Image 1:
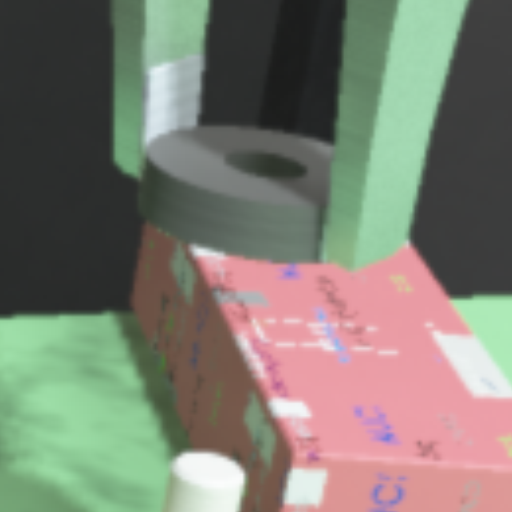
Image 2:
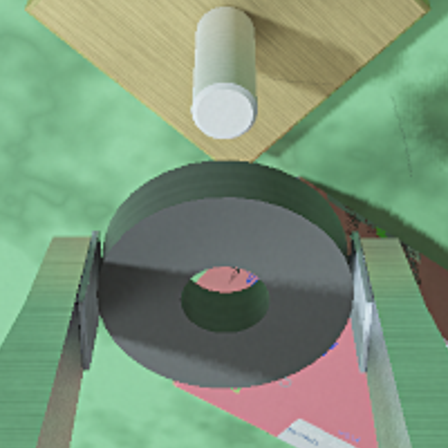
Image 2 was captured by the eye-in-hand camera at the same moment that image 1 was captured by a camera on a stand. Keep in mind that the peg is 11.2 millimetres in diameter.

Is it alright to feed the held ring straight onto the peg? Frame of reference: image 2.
Yes. It's lined up and straight, so guide it straight on.
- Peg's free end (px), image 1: [208, 466]
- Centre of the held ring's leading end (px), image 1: [254, 221]
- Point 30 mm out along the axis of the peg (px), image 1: [244, 280]
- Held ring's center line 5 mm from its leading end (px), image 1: [261, 188]
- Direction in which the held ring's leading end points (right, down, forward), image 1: [-0.10, 0.87, 0.48]
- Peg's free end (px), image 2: [224, 113]
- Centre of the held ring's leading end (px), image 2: [225, 260]
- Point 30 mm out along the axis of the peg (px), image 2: [223, 221]
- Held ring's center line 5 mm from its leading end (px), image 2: [225, 283]
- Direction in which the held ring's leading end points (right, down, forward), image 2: [0.00, -0.64, 0.77]
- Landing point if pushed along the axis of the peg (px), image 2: [226, 114]
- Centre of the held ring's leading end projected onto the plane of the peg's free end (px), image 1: [206, 465]
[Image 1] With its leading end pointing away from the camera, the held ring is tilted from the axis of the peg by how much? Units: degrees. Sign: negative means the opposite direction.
-0.1
